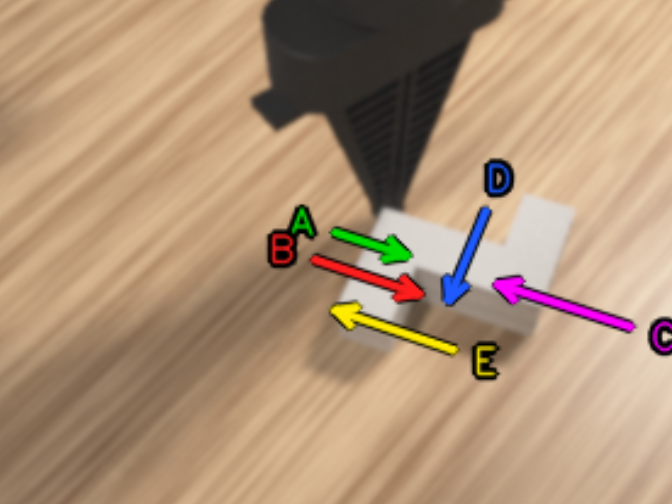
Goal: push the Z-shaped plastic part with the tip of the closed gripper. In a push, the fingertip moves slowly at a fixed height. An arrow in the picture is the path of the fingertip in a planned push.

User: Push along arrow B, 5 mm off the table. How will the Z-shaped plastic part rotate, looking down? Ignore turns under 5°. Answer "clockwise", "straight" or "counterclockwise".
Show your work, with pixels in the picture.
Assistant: The push goes from (314, 259) to (418, 293).
In the picture, it goes mostly right.
The center of mass is at (458, 272). Projected to the push's height, it's at (457, 282).
The push's line passes below the center of mass.
Pushing right, below the center of mass, turns it counterclockwise.
Answer: counterclockwise
